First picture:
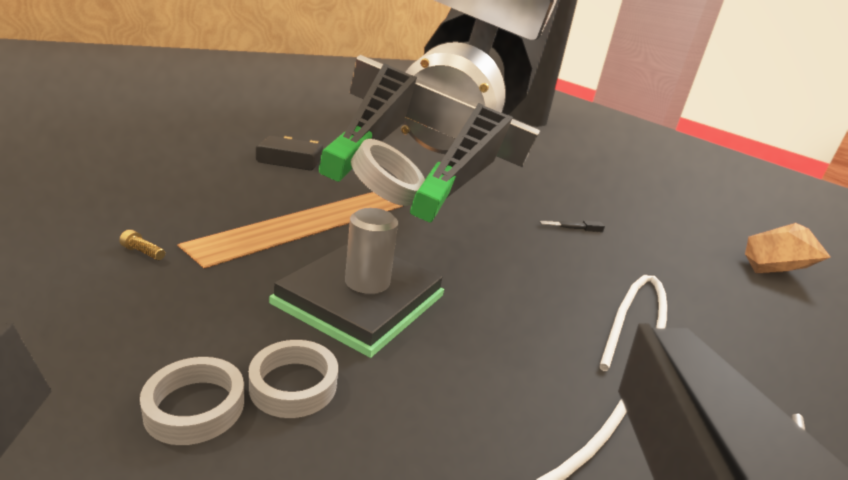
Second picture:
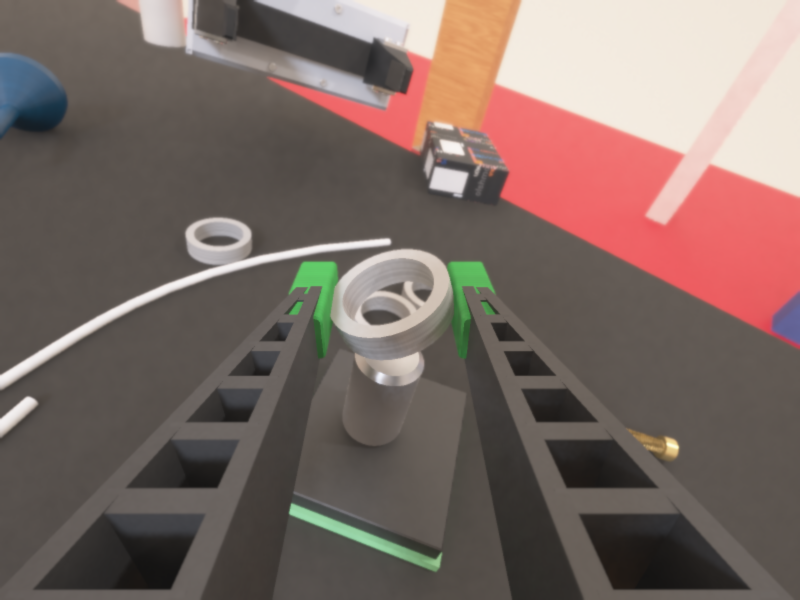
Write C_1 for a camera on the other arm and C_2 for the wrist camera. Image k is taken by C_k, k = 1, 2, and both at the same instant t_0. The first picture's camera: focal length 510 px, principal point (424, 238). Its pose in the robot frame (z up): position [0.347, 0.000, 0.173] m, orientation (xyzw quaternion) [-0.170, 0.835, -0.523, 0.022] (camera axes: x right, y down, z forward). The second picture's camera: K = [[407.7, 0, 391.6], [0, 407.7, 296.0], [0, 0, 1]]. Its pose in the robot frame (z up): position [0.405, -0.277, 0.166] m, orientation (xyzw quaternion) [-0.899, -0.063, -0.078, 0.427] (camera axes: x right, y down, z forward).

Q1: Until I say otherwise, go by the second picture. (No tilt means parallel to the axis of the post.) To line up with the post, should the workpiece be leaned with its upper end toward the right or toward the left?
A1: Its upper end should be leaned toward the right.
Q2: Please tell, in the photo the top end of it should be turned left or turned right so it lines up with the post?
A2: right
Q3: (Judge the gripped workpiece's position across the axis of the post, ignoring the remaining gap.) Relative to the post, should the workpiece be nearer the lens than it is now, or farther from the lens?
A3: Farther
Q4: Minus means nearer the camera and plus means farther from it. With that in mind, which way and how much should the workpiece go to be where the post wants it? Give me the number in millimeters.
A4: +1.4 mm
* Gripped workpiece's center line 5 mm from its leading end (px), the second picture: (391, 300)
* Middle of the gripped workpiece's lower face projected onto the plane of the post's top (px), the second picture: (385, 354)
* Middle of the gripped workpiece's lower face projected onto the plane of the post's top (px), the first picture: (379, 216)
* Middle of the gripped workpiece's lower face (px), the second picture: (396, 312)
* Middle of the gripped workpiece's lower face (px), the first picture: (383, 180)
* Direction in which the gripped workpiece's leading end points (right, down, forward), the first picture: [-0.58, 0.69, 0.43]
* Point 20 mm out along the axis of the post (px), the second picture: (405, 303)
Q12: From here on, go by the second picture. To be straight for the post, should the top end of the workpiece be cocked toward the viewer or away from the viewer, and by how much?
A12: Away from the viewer, 9°
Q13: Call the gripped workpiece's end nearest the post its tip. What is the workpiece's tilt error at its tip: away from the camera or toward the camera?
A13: The tip is off by 9° away from the camera.
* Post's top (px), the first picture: (374, 216)
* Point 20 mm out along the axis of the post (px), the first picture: (379, 173)
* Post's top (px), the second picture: (391, 353)
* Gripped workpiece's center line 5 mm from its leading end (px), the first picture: (389, 171)
